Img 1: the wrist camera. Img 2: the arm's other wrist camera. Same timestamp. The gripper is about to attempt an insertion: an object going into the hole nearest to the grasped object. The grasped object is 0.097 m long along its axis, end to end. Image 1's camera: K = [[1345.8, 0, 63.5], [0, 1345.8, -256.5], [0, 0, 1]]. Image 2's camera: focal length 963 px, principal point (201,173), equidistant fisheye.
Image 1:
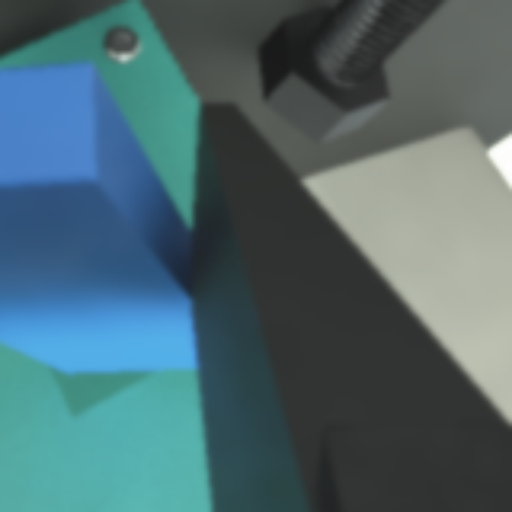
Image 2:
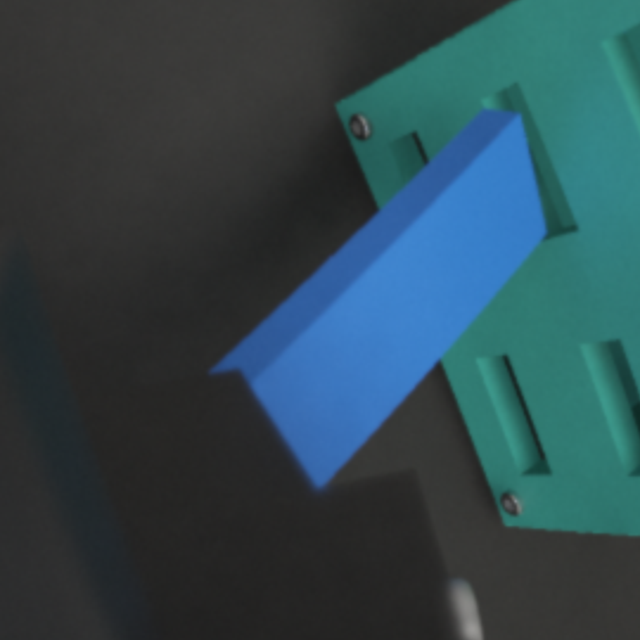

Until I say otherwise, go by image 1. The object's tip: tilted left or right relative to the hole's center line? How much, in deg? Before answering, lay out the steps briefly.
Tip at (152,341)
50 mm back along its center line: (71,275)
If it were straight, that would be at (226,185)
The difference has a component of 155.6 px left
At about 12.61 px/mm, that's 155.6 / 12.61 = 12.3 mm
Its tail end leans asin(12.3 / 50) = 14° that way, so its tip points right
So: Right, 14 deg
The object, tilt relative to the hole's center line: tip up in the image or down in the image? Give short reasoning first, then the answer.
Tip at (152,341)
50 mm back along its center line: (71,275)
If it were straight, that would be at (226,185)
The difference has a component of 85.0 px down in the image
At about 12.87 px/mm, that's 85.0 / 12.87 = 6.6 mm
Its tail end leans asin(6.6 / 50) = 8° that way, so its tip points up in the image
So: Up
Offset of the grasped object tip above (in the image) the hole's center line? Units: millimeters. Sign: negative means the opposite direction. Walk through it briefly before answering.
Tip at (152,341), hole at (140,336)
Gap along the axis ≈ 4.5 mm
Pushed straight in, it lands at (147,351)
Its miss has a component of 14.9 px down in the image
Scale that way ≈ 9.48 px/mm
Offset = 14.9 / 9.48 = 1.6 mm
So: -1.6
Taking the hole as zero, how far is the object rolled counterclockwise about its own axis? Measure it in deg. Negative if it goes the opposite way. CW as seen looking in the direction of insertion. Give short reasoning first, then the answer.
Across its tip, its midline runs from (151,314) to (153,369)
Matched to the hole, that would run from (140,317) to (165,365)
So it's rolled about 27° clockwise
So: -27
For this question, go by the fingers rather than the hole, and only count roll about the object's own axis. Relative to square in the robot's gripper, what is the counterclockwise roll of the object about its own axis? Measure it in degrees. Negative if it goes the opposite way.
1
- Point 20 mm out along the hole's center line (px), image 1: (162,286)
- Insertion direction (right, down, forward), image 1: [-0.07, 0.60, 0.79]
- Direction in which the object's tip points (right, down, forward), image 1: [0.18, 0.48, 0.86]
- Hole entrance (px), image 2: (529,163)
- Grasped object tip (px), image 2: (517,171)
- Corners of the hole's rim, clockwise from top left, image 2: (481,99), (517,82), (579,230), (540,241)
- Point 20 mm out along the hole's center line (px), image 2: (427,213)
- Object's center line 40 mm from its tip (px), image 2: (326,373)
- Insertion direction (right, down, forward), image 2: [0.84, -0.31, 0.45]
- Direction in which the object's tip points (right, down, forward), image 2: [0.69, -0.56, 0.45]
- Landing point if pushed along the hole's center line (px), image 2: (538,160)
